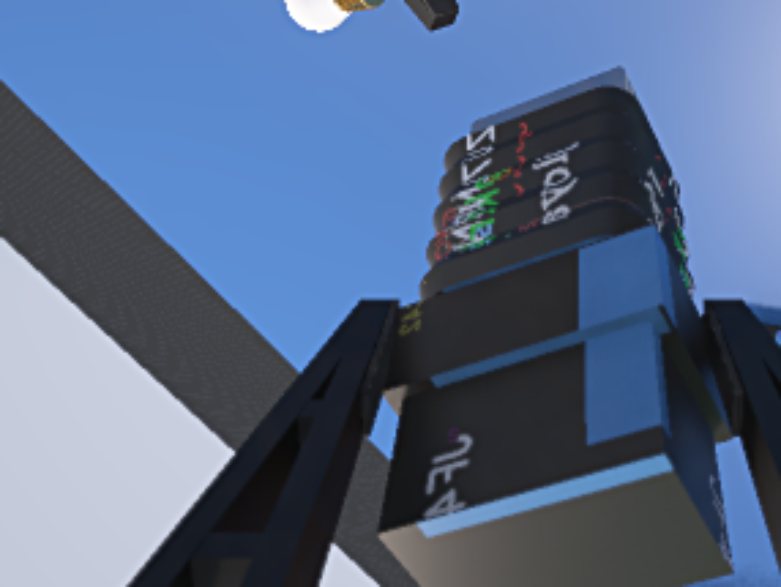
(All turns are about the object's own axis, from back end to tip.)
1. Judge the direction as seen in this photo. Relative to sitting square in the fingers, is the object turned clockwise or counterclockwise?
counterclockwise
